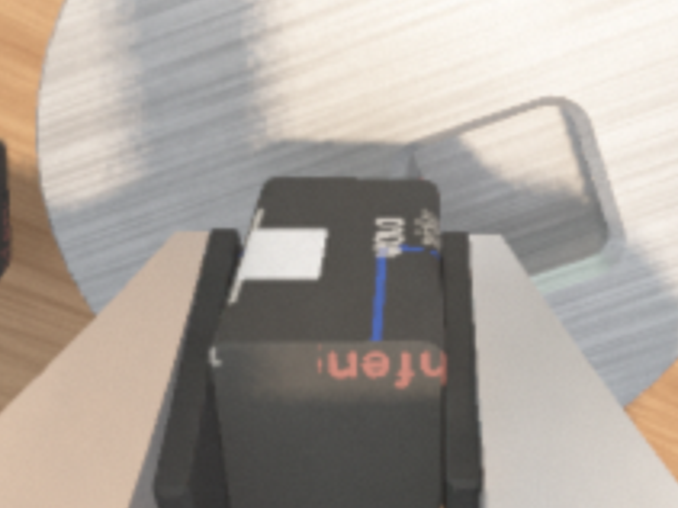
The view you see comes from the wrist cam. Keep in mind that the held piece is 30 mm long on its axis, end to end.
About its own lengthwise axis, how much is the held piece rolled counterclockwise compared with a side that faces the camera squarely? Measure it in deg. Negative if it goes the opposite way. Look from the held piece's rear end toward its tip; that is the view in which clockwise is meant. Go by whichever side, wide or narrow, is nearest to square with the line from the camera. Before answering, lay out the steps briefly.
Across its tip, its midline runs from (267,253) to (439,255)
Square to the camera, that would run from (267,243) to (438,265)
So it's rolled about 8° counterclockwise
So: +8
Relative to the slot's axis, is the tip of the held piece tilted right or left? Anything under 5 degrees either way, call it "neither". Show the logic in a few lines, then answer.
Tip at (354,254)
30 mm back along its center line: (332,437)
If it were straight, that would be at (332,437)
The difference has a component of 0.0 px right
At about 13.51 px/mm, that's 0.0 / 13.51 = 0.0 mm
Its rear end leans asin(0.0 / 30) = 0° that way
So: neither
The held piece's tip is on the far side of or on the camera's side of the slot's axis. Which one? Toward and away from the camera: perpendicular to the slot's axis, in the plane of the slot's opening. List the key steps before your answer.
Tip at (354,254), slot at (511,210)
Gap along the axis ≈ 13.0 mm
Pushed straight in, it lands at (360,200)
Its miss has a component of 12.3 px towards the camera
Scale that way ≈ 8.23 px/mm
Offset = 12.3 / 8.23 = 1.5 mm
So: Camera's side
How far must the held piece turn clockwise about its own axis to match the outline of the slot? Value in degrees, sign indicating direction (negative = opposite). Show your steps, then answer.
Across its tip, its midline runs from (267,253) to (439,255)
Matched to the slot, that would run from (275,280) to (433,228)
So it's rolled about 21° clockwise
So: -21
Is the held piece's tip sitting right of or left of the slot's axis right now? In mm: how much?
16.6 mm left
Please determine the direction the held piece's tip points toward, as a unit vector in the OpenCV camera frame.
[-0.12, -0.53, 0.84]
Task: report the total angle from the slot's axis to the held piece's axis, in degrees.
0
